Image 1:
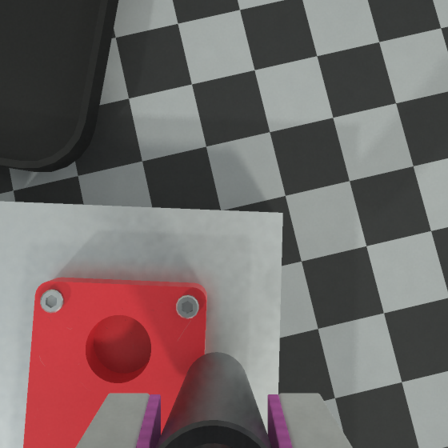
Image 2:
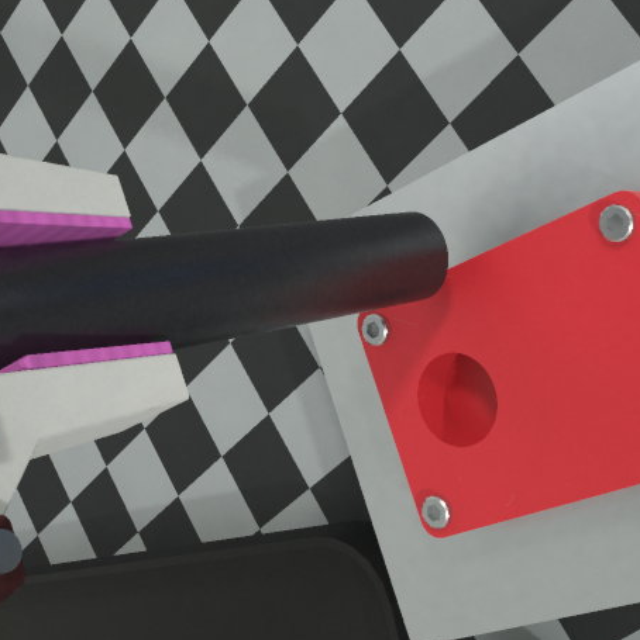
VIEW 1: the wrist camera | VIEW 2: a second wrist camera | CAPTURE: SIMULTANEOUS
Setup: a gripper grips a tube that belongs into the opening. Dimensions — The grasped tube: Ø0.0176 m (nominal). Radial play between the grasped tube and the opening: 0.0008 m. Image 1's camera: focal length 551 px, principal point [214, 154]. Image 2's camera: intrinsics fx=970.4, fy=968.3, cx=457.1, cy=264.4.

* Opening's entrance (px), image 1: [118, 348]
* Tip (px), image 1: [216, 385]
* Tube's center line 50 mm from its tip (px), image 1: [215, 427]
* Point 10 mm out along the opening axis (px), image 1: [111, 357]
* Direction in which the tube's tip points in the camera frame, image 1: [0.01, 0.25, 0.97]
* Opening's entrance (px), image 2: [456, 399]
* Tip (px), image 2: [414, 256]
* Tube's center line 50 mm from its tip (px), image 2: [200, 288]
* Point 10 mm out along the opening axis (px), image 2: [428, 408]
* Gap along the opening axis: 7.7 mm
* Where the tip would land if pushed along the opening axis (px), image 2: [436, 254]
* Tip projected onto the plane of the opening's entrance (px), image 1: [216, 377]
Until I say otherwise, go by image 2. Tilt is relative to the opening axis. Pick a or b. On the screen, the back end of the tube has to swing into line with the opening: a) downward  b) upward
b
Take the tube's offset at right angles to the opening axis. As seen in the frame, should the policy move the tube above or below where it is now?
Below
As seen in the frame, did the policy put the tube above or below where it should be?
Above
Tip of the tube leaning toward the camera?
Yes
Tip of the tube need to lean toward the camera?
No
